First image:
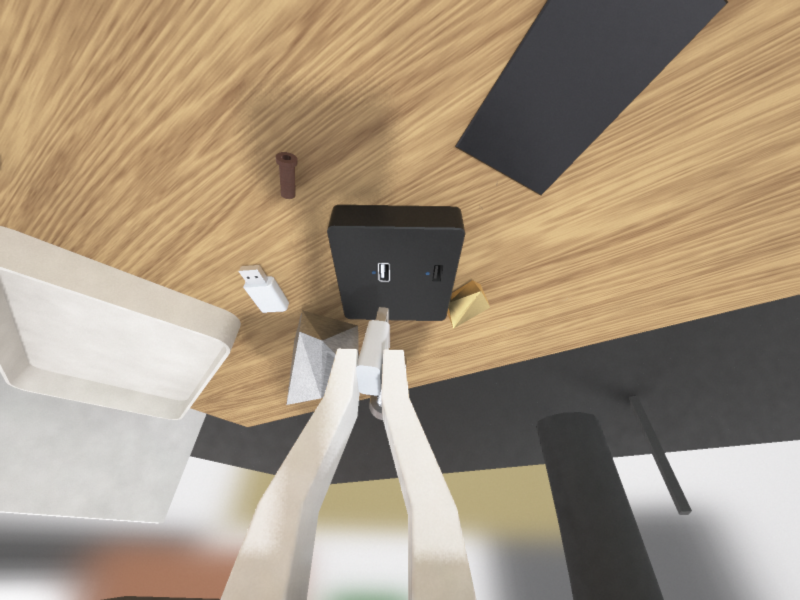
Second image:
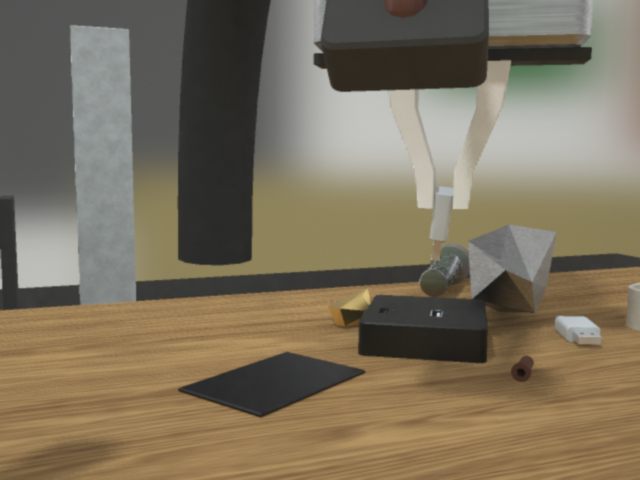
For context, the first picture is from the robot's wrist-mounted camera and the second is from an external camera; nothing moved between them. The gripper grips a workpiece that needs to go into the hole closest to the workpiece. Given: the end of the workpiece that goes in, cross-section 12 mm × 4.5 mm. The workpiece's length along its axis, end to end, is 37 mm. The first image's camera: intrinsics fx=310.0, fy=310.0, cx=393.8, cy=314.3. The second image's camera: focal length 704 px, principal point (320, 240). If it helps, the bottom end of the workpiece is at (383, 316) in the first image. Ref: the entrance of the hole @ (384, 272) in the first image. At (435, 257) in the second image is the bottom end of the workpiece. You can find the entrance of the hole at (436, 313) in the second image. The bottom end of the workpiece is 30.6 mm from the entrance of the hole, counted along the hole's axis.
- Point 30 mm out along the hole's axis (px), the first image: (381, 317)
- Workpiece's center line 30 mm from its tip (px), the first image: (372, 367)
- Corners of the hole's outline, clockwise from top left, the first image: (378, 263), (388, 263), (389, 280), (379, 280)
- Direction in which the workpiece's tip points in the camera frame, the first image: [0.13, -0.67, 0.73]
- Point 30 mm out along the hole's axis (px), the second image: (438, 258)
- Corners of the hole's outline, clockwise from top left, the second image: (432, 310), (441, 311), (441, 316), (431, 315)
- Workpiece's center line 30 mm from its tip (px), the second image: (443, 203)
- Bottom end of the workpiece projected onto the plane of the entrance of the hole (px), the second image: (434, 313)
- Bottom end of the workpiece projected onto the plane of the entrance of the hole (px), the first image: (386, 270)

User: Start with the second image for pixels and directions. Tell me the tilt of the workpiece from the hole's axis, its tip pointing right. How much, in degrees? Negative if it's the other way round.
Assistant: -6

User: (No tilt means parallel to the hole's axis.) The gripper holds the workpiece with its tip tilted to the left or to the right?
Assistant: The tip is tilted to the left.

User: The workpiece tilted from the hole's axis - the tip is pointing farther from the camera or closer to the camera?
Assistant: Farther

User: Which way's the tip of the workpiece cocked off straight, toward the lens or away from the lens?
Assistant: Away

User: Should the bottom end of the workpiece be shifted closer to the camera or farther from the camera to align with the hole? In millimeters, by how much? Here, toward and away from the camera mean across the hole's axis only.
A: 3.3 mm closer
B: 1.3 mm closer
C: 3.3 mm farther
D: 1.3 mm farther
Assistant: D

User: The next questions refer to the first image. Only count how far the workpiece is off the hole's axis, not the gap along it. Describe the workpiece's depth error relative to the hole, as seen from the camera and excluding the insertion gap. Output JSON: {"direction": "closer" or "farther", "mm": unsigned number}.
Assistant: {"direction": "closer", "mm": 1.4}
